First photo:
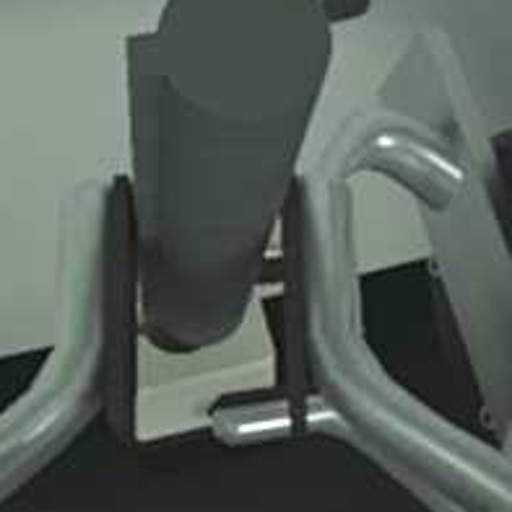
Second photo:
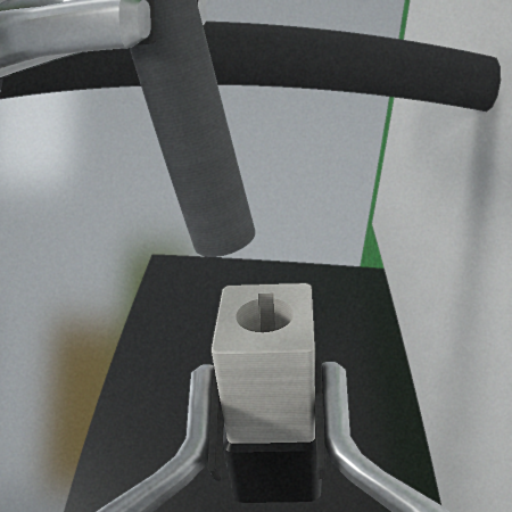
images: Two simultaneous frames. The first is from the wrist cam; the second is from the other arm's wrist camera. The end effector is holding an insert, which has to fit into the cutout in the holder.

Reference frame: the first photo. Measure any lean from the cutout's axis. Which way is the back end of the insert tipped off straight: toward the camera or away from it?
The back end is tipped toward the camera.
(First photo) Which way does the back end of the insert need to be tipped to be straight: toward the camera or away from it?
The back end needs to be tipped away from the camera.
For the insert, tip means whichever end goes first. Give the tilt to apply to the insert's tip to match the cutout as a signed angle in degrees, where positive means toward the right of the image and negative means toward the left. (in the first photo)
+4°
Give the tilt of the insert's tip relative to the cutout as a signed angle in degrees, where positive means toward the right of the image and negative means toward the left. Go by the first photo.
-4°
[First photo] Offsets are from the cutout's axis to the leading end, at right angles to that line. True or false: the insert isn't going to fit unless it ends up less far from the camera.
False
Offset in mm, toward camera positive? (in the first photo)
6.3 mm
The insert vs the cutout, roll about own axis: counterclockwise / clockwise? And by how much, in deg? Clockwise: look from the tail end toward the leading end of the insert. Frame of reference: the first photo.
clockwise, 2°
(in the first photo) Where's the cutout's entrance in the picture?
(179, 315)
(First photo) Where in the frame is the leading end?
(200, 302)
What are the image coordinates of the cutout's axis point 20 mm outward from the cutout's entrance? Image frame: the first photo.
(168, 267)
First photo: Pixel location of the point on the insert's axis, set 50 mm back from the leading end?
(219, 190)
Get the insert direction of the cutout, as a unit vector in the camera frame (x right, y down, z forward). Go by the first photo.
[-0.02, 0.50, 0.86]
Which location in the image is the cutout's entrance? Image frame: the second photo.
(264, 314)
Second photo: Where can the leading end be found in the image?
(224, 238)
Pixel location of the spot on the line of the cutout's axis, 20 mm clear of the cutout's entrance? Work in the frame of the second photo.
(258, 233)
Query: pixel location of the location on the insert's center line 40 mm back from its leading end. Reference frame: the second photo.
(166, 37)
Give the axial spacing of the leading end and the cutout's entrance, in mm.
20.6 mm
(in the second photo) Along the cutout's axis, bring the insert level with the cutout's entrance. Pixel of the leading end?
(234, 323)
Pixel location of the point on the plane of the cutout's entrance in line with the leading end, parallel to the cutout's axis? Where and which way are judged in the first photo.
(209, 349)
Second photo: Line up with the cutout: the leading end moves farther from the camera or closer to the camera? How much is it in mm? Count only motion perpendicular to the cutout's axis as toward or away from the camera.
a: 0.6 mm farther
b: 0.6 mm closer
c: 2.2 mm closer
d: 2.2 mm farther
d
